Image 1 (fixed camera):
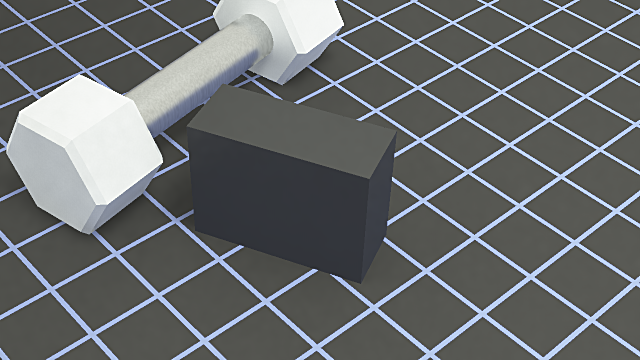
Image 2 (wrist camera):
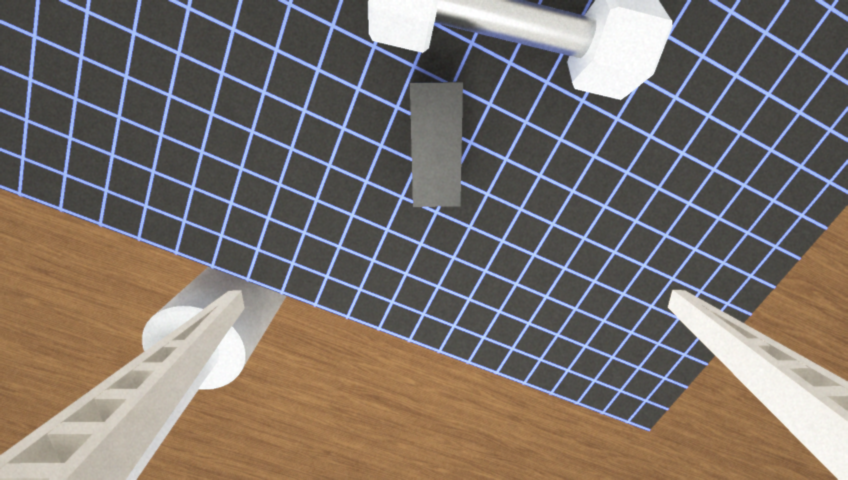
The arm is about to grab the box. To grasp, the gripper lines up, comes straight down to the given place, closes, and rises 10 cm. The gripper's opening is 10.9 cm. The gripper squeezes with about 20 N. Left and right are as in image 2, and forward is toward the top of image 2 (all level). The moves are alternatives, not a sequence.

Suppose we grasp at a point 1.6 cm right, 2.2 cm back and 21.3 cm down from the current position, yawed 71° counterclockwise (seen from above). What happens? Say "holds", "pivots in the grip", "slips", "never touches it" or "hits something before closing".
slips

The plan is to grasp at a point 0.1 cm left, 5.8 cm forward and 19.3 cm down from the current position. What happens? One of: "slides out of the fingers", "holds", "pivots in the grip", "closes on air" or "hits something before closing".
closes on air

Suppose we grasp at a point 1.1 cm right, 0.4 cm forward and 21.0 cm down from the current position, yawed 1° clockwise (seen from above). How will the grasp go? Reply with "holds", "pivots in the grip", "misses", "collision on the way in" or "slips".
holds

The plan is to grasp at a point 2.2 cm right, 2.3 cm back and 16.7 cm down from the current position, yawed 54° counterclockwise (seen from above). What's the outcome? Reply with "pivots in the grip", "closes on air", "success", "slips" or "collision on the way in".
closes on air

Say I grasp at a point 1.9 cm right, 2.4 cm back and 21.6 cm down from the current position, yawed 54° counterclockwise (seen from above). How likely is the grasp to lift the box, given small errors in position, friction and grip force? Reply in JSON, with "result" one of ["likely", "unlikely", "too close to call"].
{"result": "unlikely"}

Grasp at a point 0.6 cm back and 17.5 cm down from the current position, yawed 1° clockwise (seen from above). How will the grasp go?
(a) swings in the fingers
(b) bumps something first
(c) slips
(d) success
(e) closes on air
d

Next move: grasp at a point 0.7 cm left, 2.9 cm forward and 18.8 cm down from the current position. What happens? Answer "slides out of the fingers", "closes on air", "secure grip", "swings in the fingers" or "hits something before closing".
secure grip

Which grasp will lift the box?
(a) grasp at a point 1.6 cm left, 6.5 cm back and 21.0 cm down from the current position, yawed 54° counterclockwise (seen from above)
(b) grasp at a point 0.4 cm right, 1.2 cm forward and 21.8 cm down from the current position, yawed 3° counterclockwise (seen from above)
(b)

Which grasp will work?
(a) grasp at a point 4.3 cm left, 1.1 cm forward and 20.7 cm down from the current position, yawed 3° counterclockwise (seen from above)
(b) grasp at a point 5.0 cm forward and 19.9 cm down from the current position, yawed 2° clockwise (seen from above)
(b)

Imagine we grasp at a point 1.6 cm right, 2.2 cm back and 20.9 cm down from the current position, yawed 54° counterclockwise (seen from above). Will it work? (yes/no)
no
